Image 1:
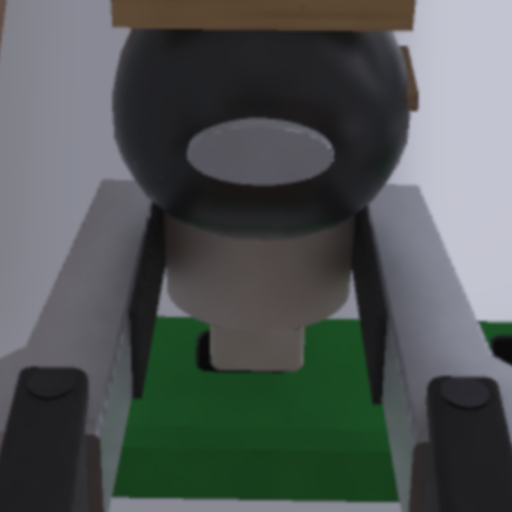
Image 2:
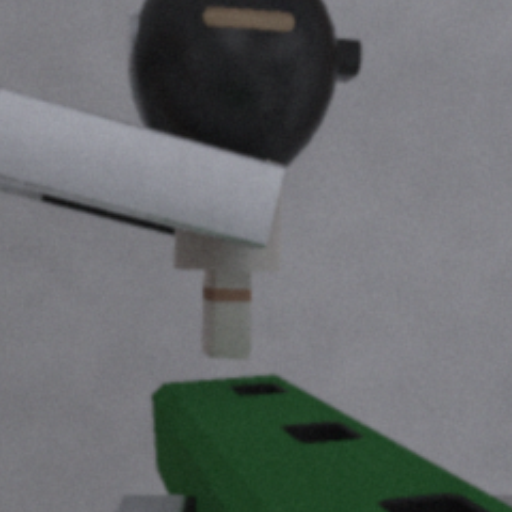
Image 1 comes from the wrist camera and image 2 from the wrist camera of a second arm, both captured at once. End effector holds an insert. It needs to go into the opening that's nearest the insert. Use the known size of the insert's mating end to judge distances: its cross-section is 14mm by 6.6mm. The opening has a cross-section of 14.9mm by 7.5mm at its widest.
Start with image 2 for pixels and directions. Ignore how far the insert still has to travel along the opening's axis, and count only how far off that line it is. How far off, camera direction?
2.8 mm too close to the camera.
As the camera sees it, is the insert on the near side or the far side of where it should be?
the near side
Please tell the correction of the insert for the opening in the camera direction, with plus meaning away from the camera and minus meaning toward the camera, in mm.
+2.8 mm
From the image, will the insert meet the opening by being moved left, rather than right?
No
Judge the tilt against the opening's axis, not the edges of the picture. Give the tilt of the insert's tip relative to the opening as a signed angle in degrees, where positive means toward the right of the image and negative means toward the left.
-5°
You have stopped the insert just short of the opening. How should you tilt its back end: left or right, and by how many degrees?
Left, 5°
